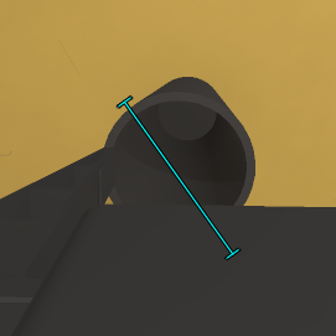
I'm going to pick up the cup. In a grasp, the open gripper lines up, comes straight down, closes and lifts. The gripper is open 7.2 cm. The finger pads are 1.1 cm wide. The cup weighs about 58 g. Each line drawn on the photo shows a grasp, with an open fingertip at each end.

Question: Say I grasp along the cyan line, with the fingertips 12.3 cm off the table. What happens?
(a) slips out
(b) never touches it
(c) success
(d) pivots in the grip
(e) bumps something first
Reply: b
